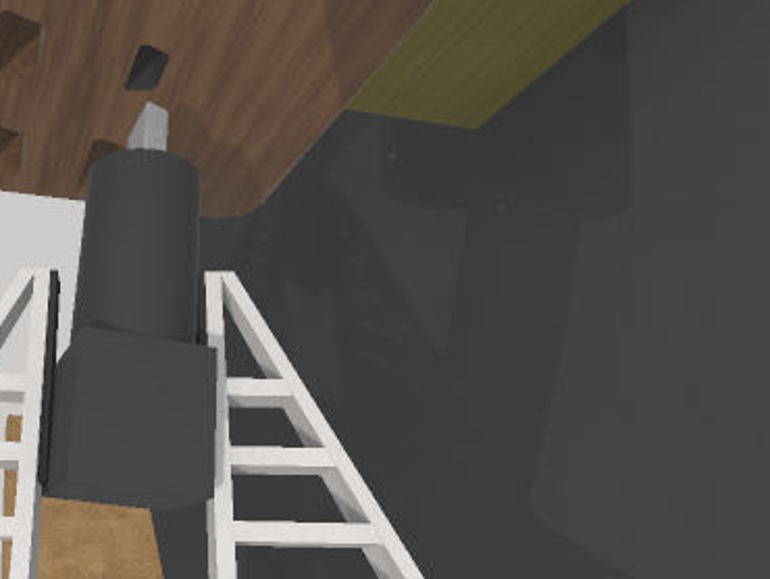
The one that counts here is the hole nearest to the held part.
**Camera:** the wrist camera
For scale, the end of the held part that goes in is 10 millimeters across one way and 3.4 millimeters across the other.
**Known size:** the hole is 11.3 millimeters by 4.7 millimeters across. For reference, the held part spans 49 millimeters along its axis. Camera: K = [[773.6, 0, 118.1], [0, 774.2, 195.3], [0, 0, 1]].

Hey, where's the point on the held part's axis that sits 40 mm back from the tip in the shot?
x=127, y=415
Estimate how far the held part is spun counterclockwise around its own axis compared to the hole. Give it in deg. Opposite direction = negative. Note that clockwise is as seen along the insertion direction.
-2
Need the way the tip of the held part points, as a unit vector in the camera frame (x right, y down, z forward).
[0.08, -0.88, 0.46]
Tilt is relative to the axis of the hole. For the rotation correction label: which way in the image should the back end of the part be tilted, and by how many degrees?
Right, 3°
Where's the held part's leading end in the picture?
x=149, y=122
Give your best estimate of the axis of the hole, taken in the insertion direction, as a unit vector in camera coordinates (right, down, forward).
[0.03, -0.89, 0.46]
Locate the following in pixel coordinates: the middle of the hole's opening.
x=147, y=70
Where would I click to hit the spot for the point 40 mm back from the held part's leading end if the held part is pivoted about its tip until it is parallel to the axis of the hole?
x=143, y=417
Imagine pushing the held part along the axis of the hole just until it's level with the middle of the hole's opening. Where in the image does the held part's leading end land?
x=150, y=70
